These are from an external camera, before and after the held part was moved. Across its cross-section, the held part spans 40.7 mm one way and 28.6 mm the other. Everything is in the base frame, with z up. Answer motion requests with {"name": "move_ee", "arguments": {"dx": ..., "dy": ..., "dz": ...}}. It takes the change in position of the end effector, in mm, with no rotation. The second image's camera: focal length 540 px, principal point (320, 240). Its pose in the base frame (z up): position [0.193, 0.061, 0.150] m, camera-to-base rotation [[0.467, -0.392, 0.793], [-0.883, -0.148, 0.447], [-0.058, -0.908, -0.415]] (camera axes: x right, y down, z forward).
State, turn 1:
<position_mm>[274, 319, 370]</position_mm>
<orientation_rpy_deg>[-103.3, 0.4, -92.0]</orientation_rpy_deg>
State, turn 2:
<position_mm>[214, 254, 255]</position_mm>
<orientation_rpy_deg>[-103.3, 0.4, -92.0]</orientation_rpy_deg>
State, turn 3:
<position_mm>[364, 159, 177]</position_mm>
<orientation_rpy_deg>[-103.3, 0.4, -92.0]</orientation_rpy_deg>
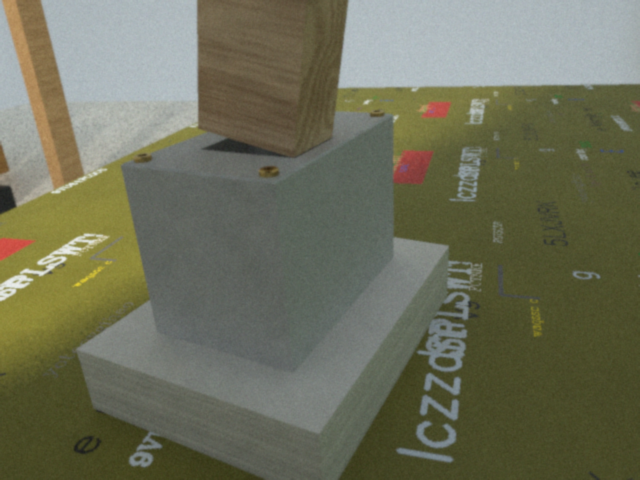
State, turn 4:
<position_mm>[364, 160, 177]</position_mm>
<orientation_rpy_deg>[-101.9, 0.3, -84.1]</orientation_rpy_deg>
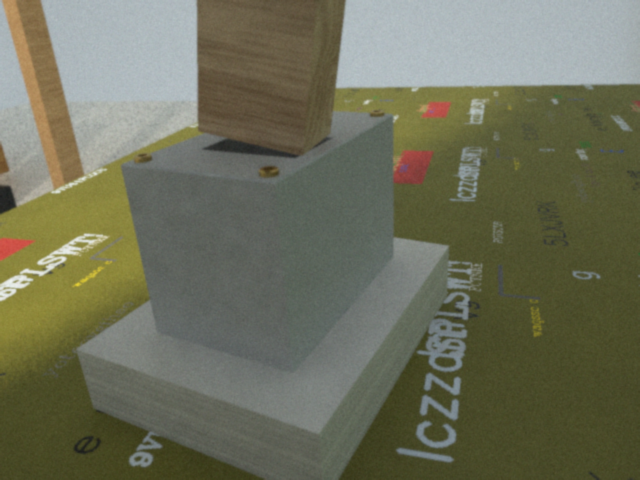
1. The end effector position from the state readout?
[364, 160, 177]

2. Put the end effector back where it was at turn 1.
{"name": "move_ee", "arguments": {"dx": -90, "dy": 159, "dz": 193}}
